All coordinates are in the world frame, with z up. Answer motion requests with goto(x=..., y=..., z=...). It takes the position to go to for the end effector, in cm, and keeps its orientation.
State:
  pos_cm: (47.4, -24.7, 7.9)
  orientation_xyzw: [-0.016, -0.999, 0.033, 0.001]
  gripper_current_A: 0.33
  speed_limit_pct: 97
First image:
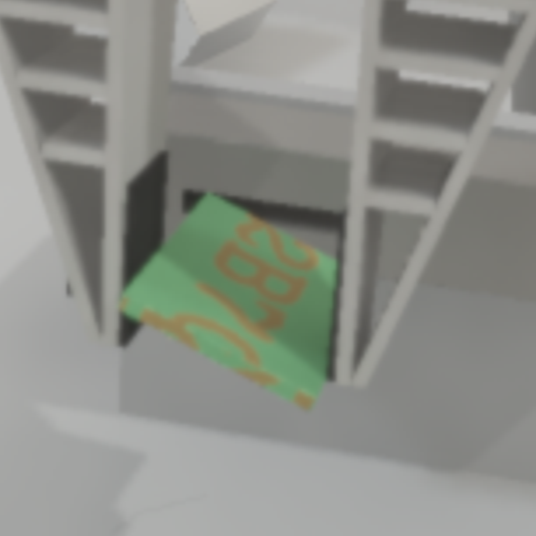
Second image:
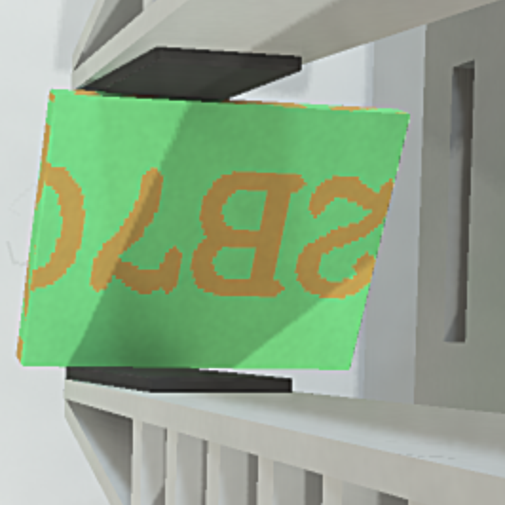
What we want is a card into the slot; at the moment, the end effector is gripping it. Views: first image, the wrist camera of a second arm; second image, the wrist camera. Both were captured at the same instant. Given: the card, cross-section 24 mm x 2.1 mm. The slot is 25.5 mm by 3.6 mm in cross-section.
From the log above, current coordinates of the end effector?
(47.4, -24.7, 7.9)
